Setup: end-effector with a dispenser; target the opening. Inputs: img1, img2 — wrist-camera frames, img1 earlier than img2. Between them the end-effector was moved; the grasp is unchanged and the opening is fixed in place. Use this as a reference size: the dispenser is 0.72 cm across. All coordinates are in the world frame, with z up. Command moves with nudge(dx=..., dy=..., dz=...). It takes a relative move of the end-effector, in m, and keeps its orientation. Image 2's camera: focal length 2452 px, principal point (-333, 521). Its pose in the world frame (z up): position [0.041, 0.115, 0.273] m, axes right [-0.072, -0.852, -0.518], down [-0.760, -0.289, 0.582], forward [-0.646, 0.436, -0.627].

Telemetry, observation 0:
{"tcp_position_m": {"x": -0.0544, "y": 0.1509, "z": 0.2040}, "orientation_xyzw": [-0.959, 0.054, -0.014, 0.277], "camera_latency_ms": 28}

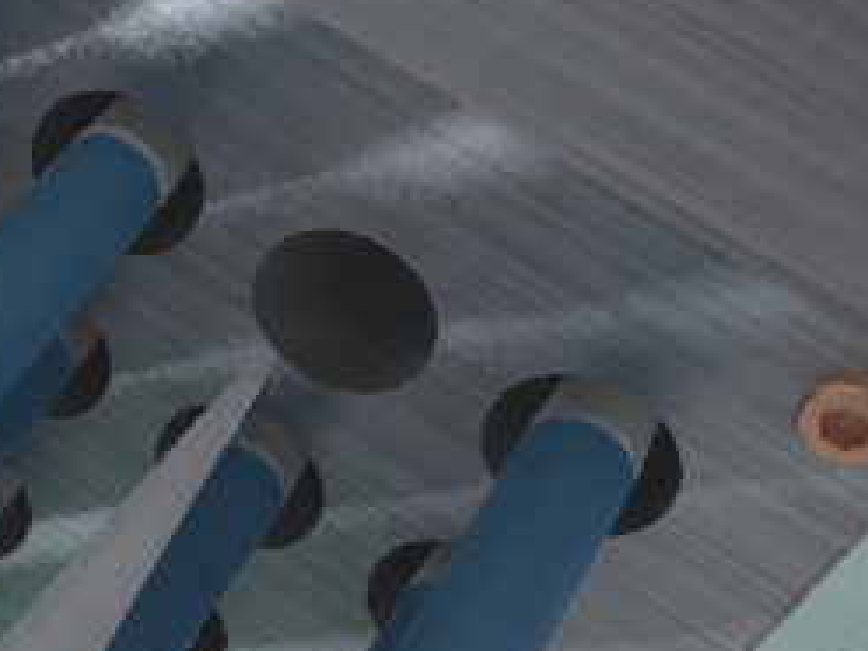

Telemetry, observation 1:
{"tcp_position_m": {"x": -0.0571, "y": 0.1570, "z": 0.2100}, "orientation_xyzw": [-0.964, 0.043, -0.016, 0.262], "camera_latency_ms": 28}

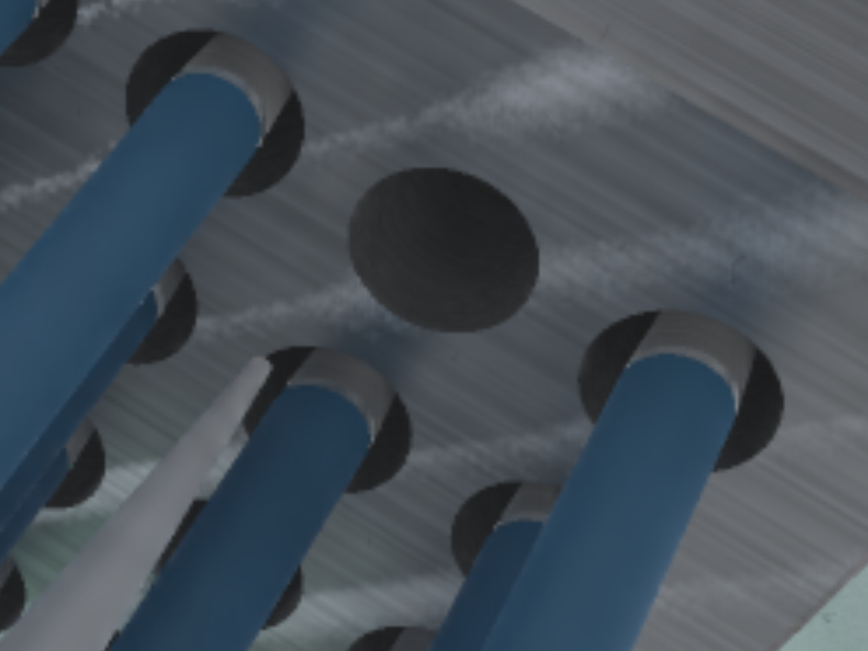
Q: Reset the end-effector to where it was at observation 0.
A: nudge(dx=0.0027, dy=-0.0061, dz=-0.0060)
